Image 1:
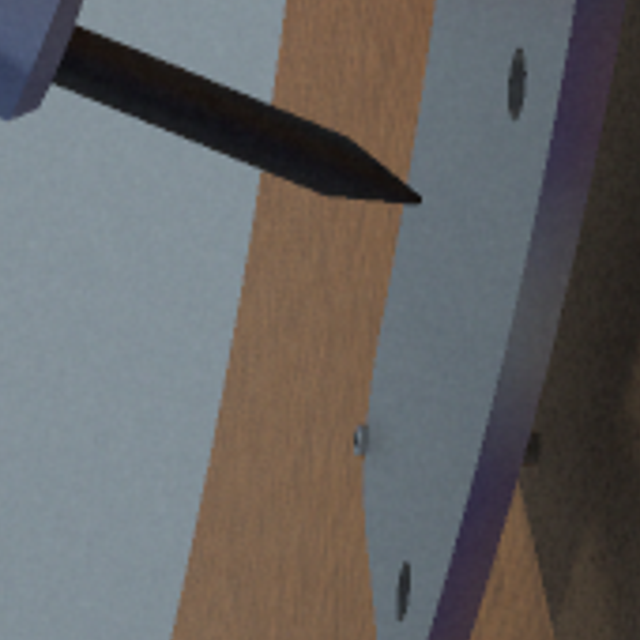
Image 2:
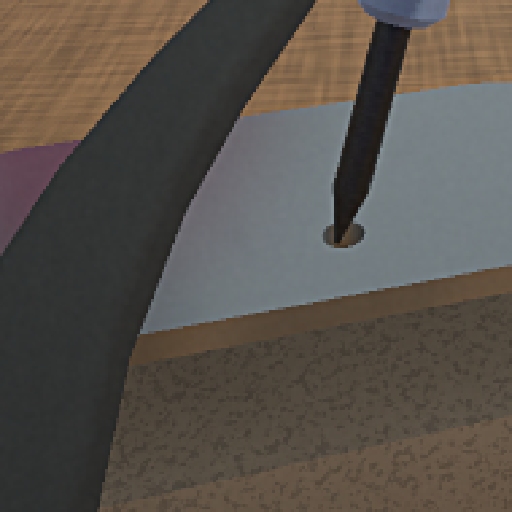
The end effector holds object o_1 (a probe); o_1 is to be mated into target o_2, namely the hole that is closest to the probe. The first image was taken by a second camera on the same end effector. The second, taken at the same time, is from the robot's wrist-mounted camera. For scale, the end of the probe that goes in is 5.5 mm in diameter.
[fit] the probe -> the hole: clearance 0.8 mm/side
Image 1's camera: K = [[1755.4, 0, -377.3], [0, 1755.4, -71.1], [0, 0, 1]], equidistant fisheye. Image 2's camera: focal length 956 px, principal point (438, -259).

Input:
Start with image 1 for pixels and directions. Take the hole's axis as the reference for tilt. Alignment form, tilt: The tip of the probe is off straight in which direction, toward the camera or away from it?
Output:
The tip is off straight by 4.0° away from the camera.

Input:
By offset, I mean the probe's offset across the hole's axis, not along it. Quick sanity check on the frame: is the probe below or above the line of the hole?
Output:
Below

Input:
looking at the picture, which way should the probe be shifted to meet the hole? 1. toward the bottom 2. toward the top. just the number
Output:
2

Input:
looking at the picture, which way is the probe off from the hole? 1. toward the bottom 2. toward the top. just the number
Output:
1

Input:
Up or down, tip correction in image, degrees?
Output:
Up 18.0°

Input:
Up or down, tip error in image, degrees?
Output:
Down 18.0°

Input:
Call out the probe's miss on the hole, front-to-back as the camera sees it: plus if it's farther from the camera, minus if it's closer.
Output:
-16 mm

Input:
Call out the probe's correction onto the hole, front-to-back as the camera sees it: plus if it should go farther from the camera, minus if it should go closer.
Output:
+16 mm

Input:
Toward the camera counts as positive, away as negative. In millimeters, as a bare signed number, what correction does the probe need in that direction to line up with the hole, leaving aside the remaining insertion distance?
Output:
-16
